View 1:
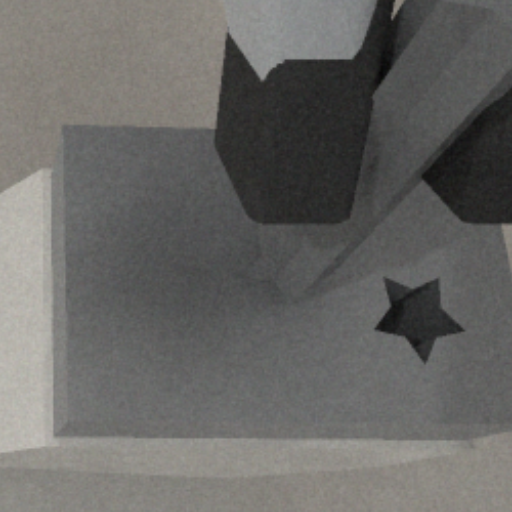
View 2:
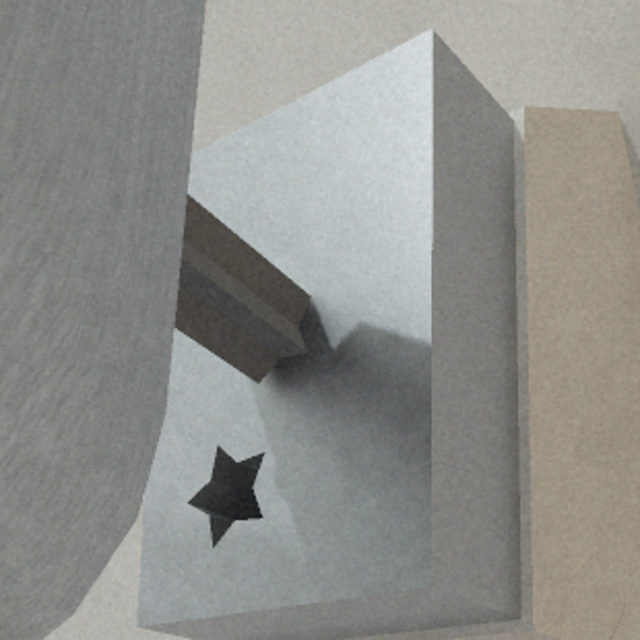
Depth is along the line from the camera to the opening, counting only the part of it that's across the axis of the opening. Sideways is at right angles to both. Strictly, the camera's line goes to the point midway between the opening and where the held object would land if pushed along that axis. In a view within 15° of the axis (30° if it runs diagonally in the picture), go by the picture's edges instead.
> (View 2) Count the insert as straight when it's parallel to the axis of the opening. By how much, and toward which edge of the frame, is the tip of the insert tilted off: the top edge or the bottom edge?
4.5° toward the bottom edge
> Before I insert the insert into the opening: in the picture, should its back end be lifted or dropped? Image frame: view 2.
Dropped
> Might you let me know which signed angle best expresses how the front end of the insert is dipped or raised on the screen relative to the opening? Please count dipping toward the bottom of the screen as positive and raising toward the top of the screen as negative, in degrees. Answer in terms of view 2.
+4.5°
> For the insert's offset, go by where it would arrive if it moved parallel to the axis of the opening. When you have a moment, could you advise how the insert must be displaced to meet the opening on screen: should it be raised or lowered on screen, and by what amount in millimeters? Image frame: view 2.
Lowered, 16.9 mm
